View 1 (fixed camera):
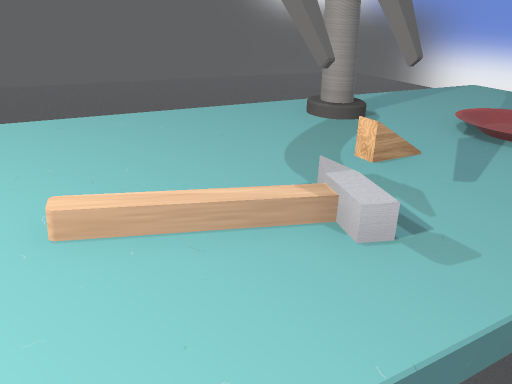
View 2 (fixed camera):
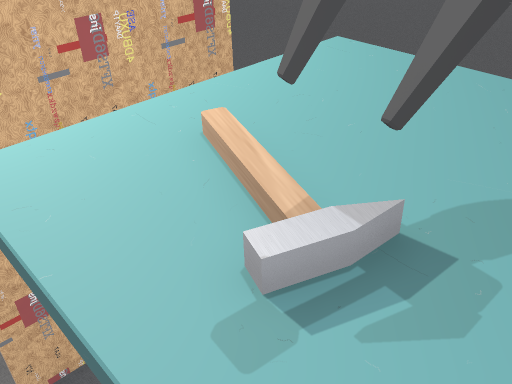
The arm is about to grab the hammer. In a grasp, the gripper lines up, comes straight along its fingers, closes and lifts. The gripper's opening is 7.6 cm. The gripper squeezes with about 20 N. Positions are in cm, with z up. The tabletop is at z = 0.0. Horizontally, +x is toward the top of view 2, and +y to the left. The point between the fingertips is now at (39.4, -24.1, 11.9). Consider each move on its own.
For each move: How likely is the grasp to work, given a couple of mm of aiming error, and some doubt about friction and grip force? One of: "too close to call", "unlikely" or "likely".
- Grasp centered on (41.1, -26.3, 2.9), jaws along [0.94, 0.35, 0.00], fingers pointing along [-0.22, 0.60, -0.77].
too close to call
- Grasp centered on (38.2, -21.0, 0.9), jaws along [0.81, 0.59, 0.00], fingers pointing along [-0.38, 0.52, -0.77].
likely
